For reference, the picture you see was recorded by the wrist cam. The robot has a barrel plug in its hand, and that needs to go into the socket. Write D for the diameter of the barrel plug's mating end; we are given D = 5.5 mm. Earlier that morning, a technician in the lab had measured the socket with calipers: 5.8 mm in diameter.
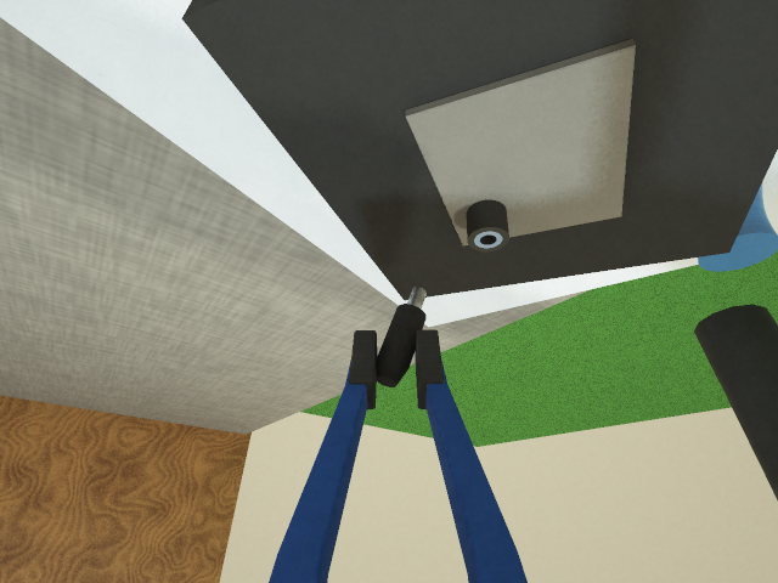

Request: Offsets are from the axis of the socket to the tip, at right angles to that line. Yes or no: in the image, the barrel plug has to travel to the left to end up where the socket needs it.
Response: No

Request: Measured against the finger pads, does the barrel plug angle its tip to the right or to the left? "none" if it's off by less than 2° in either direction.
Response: right

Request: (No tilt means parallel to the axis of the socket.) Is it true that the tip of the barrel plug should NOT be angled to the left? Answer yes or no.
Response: no

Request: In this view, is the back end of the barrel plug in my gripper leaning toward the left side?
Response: Yes

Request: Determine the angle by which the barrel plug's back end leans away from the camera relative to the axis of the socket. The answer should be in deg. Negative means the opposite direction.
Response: -9

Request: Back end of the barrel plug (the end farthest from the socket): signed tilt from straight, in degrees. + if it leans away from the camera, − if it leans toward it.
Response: -9°

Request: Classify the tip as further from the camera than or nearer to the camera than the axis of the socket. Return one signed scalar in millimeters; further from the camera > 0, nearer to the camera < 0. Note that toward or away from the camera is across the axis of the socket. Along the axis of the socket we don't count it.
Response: 14.2

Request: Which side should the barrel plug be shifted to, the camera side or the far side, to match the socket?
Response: The camera side, 14.2 mm.
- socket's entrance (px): [488, 239]
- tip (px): [420, 290]
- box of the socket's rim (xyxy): [479, 234, 496, 244]
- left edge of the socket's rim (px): [479, 240]
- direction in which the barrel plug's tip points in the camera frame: [0.32, -0.76, 0.57]
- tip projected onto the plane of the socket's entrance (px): [420, 264]
